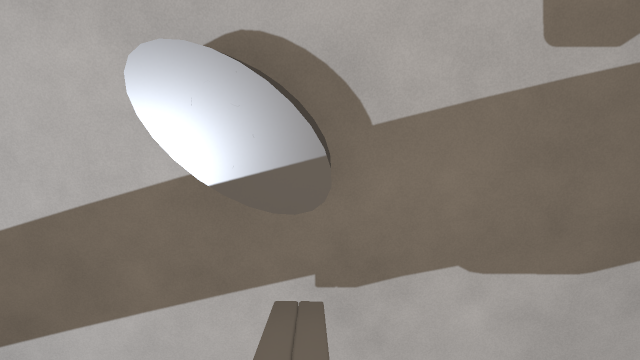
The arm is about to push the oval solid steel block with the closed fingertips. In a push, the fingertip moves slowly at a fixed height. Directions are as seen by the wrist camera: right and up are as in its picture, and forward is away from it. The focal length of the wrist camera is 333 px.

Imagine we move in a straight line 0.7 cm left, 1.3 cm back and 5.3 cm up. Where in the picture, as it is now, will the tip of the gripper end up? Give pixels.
[275, 176]

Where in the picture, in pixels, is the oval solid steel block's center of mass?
[242, 127]

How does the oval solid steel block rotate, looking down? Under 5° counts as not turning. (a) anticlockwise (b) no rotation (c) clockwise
a
